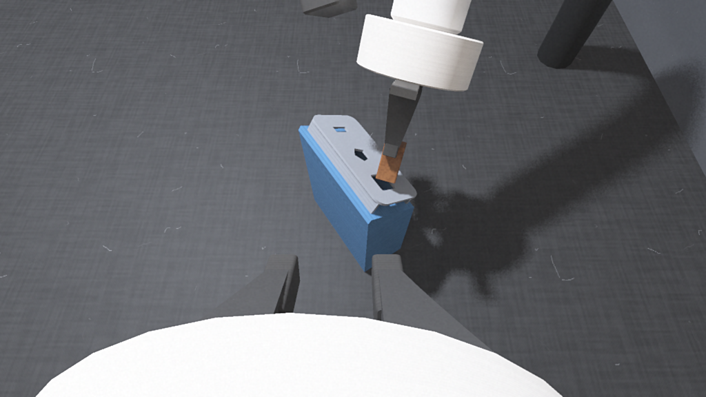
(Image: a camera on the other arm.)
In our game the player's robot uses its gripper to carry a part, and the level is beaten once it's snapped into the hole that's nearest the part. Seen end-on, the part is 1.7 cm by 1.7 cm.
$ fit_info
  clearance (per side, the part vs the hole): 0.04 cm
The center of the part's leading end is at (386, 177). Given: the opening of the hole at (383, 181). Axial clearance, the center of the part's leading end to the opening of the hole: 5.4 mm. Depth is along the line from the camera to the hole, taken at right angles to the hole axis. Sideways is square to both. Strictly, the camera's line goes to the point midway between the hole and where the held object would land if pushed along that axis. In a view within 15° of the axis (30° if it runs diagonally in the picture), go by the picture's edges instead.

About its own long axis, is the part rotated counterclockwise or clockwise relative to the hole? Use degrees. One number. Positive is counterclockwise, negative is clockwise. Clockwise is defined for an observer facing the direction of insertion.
34
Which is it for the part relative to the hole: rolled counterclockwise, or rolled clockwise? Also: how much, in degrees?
34 deg counterclockwise
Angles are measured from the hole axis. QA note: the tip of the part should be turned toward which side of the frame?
Left
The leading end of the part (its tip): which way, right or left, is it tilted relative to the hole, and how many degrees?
Right, 20°
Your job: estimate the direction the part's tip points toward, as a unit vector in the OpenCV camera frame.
[-0.21, 0.86, 0.46]
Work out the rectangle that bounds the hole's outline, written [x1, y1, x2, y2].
[370, 173, 395, 190]
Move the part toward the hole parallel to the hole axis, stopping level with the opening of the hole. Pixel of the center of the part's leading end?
(383, 181)
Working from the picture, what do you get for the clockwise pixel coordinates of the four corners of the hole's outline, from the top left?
(370, 175), (383, 173), (395, 187), (382, 190)
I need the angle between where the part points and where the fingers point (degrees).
0
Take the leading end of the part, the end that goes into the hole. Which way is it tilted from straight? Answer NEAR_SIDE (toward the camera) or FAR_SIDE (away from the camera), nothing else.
NEAR_SIDE
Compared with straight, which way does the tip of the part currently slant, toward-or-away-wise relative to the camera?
Toward the camera
